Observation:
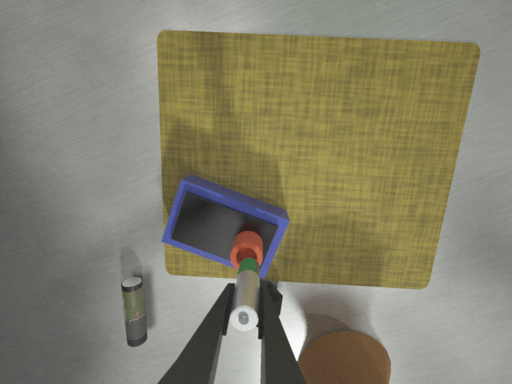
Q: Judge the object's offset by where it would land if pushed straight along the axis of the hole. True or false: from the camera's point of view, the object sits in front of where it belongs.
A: False

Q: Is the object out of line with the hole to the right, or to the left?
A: right

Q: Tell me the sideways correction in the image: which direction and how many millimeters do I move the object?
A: Left, 2.9 mm
